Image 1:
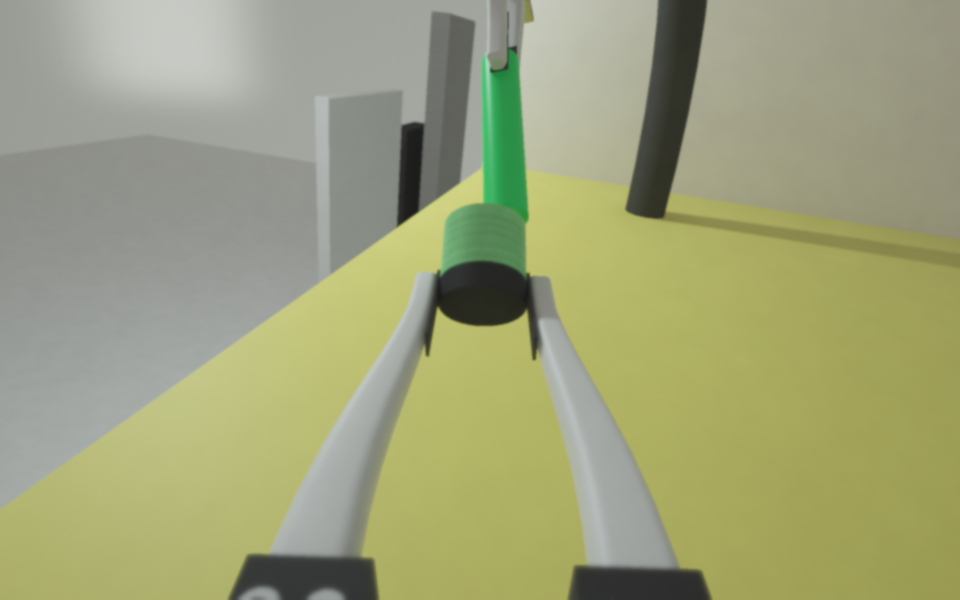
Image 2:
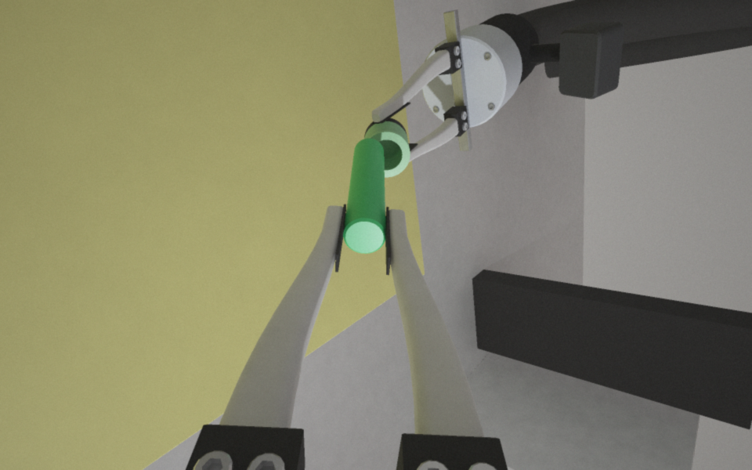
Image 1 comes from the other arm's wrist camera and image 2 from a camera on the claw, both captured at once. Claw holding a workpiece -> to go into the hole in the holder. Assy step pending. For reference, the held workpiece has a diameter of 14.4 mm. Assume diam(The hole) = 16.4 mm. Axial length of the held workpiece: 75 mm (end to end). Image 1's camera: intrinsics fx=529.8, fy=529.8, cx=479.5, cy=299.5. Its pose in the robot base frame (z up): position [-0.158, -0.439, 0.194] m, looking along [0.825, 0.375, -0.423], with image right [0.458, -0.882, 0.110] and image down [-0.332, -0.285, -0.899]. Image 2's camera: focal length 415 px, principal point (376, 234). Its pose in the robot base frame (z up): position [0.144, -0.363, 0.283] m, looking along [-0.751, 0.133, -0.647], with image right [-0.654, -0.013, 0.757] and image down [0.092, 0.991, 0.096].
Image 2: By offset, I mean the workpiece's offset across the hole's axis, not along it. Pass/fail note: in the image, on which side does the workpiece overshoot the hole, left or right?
Left
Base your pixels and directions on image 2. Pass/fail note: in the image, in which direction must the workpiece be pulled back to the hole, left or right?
Right
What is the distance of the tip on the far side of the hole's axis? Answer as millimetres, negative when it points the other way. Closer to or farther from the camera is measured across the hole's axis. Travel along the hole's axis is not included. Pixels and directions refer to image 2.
-4.8
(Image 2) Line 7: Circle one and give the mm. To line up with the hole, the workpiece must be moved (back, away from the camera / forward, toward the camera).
Back, away from the camera, 4.8 mm
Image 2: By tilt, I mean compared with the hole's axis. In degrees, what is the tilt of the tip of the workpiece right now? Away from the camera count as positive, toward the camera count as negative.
-2°
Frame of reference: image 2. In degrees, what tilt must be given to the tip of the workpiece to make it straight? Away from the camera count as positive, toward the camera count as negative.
+2°
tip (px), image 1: (506, 220)
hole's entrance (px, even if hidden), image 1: (484, 228)
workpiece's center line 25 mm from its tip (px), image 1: (503, 160)
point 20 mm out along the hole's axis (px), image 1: (486, 176)
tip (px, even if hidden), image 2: (369, 151)
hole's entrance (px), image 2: (386, 155)
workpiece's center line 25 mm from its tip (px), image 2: (367, 173)
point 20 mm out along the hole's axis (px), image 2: (386, 170)
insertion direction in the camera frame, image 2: [0.01, -0.52, 0.86]
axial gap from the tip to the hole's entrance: 8.5 mm
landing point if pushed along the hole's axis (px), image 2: (369, 146)
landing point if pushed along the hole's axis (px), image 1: (506, 243)
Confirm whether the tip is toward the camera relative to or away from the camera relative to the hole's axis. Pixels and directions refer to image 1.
away
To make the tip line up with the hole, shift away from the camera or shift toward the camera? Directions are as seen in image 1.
toward
